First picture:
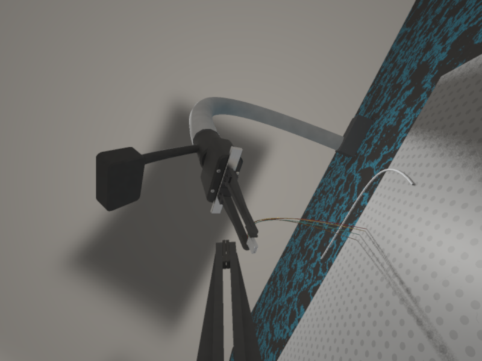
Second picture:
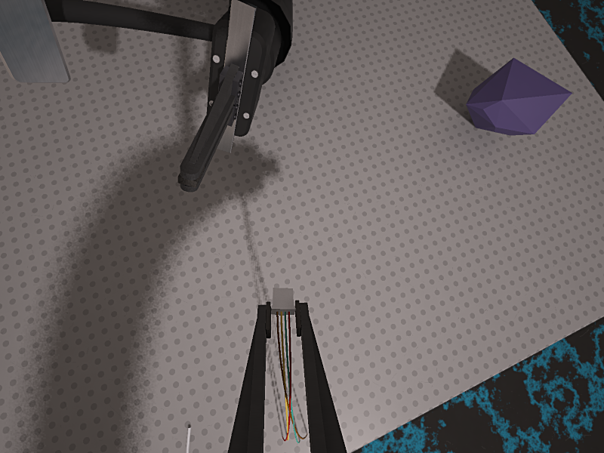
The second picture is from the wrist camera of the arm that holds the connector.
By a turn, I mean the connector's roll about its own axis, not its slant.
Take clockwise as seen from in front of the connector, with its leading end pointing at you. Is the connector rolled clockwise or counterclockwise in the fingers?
counterclockwise
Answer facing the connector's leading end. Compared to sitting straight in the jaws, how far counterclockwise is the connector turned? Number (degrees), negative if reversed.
7
